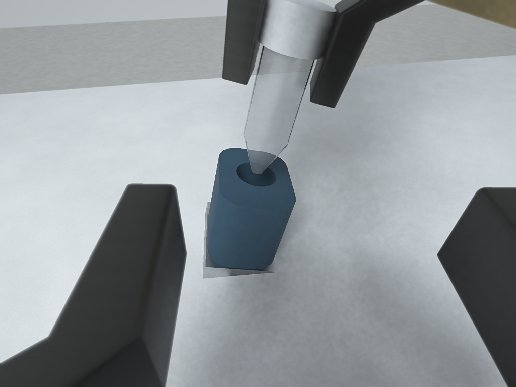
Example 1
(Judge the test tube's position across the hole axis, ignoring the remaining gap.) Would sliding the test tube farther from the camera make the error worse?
No
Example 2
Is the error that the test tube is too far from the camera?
No
